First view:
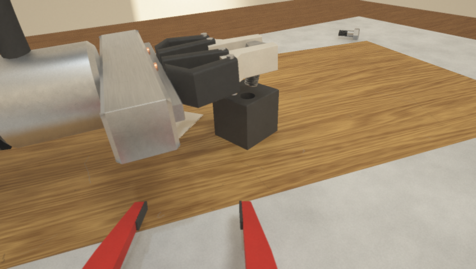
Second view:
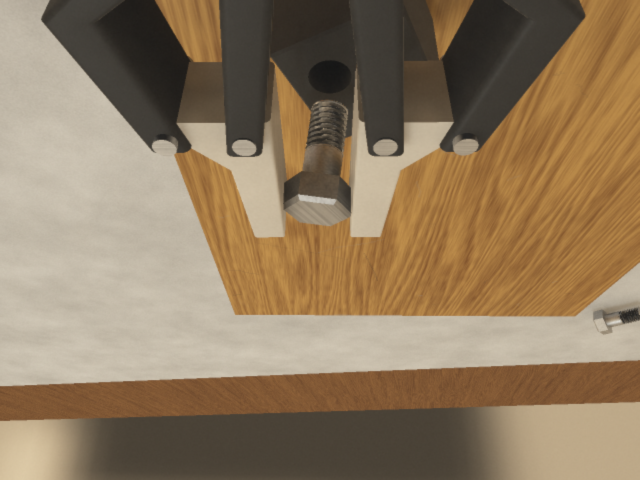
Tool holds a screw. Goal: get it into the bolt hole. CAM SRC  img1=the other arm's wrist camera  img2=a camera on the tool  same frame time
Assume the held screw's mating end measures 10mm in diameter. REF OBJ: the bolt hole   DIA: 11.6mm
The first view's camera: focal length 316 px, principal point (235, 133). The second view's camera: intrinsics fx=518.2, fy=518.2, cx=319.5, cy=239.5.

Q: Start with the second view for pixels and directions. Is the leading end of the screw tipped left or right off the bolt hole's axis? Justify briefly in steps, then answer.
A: Leading end at (330, 109)
20 mm back along its center line: (320, 177)
If it were straight, that would be at (330, 171)
The difference has a component of 9.8 px left
At about 4.05 px/mm, that's 9.8 / 4.05 = 2.4 mm
Its tail end leans asin(2.4 / 20) = 7° that way, so its leading end points right
So: right
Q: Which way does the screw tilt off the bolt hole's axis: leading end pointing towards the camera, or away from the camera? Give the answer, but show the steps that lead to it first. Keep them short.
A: Leading end at (330, 109)
20 mm back along its center line: (320, 177)
If it were straight, that would be at (330, 171)
The difference has a component of 7.7 px away from the camera
At about 2.44 px/mm, that's 7.7 / 2.44 = 3.2 mm
Its tail end leans asin(3.2 / 20) = 9° that way, so its leading end points towards the camera
So: towards
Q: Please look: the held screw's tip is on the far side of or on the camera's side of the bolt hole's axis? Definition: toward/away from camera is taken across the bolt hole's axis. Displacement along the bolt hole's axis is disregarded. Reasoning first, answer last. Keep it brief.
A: The second view: leading end at (330, 109), bolt hole at (329, 77)
The first view: leading end at (250, 84), bolt hole at (247, 95)
Let g be the gap along the axis, d the offset away from the second view's camera, and s the offset to the right in the second view
s ≈ 0.0 mm
In the second view it looks 8.1 mm out along the axis: 0.68 g + 0.73 d = 8.1
In the first view it looks 2.7 mm across the axis (right is positive): 0.92 d - 0.38 s = 2.7
Solving: g = 8.8 mm, d = 2.9 mm
So: far side
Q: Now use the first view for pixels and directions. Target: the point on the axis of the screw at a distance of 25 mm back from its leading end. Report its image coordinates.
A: (257, 51)
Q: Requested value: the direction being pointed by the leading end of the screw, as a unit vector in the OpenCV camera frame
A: [-0.16, 0.81, 0.56]
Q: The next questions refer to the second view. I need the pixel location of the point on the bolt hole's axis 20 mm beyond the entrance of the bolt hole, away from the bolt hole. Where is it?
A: (330, 135)
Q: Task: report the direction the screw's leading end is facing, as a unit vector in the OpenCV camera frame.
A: [0.12, -0.93, 0.34]
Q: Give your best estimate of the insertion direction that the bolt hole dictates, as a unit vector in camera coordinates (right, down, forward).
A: [0.00, -0.87, 0.49]
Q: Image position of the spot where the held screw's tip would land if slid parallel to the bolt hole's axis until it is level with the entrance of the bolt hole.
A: (329, 85)
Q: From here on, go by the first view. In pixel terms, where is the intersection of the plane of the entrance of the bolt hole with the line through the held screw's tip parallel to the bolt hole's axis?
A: (251, 95)
